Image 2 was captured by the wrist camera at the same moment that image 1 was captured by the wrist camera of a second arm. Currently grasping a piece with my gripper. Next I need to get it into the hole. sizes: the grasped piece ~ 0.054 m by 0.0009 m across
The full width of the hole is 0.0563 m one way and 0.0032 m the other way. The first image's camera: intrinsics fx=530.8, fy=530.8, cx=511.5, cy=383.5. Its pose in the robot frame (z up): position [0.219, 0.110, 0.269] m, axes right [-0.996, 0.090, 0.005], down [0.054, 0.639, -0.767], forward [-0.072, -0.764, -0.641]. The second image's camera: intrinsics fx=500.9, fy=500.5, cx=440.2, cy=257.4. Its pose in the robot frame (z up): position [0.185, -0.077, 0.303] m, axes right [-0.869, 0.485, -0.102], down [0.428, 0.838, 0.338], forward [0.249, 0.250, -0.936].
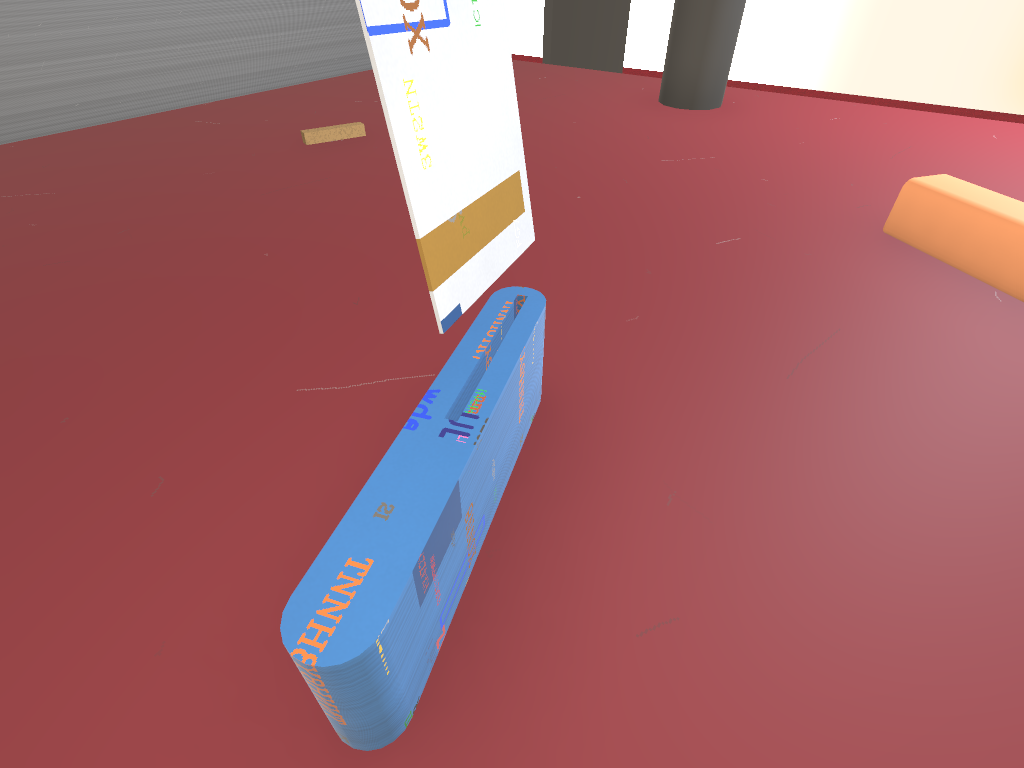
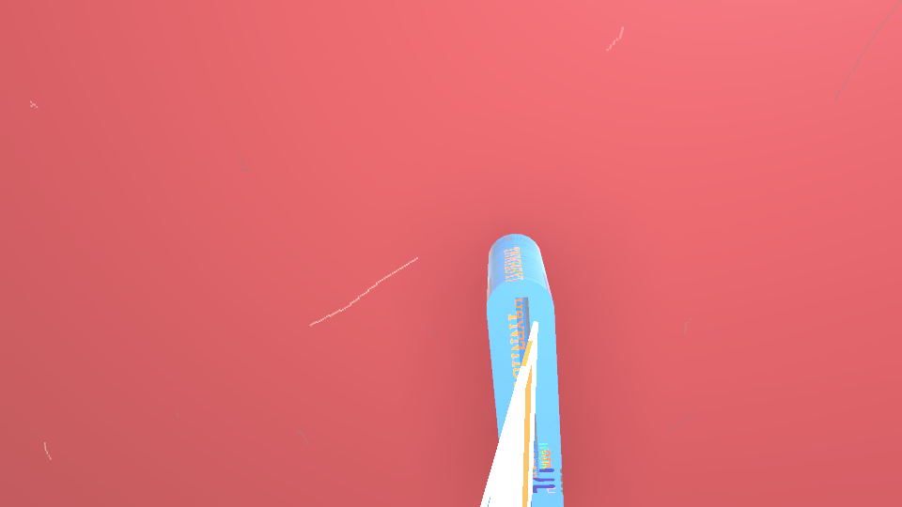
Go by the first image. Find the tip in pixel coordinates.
(494, 280)
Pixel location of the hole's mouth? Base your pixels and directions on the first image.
(492, 348)
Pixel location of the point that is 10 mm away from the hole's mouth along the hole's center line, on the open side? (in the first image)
(491, 315)
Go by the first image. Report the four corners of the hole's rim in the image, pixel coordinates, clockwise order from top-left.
(517, 294), (527, 296), (457, 421), (444, 418)
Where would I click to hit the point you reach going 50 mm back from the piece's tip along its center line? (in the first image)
(451, 36)
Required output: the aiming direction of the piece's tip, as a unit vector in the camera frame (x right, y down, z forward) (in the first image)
[0.15, 0.83, 0.54]
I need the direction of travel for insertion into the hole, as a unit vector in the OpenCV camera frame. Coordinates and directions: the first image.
[0.00, 0.77, 0.64]
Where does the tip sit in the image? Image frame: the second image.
(532, 428)
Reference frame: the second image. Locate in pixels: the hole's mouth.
(528, 393)
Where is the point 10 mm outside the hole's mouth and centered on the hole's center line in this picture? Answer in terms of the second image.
(530, 417)
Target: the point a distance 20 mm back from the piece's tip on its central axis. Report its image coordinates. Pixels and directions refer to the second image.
(520, 490)
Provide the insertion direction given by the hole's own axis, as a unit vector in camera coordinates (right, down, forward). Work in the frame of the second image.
[0.10, -0.34, 0.94]
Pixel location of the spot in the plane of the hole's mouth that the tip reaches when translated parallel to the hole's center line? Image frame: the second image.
(527, 383)
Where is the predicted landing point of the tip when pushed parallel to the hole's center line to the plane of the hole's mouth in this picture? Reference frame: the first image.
(496, 341)
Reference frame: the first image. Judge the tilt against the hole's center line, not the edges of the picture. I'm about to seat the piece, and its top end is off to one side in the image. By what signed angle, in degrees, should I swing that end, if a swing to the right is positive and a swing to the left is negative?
9°
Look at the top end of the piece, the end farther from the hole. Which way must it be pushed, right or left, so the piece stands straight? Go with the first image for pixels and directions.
Right
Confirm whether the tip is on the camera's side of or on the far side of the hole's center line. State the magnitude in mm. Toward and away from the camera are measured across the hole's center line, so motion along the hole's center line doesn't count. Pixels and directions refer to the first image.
Far side, 2.9 mm
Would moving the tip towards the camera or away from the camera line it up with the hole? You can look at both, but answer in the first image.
Towards
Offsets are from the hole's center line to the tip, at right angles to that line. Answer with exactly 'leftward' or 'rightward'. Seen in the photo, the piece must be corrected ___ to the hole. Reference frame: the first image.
leftward
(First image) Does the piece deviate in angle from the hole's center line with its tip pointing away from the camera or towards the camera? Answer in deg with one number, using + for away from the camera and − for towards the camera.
-7
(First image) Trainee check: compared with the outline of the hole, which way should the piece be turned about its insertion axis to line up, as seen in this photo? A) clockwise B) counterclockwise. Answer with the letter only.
B
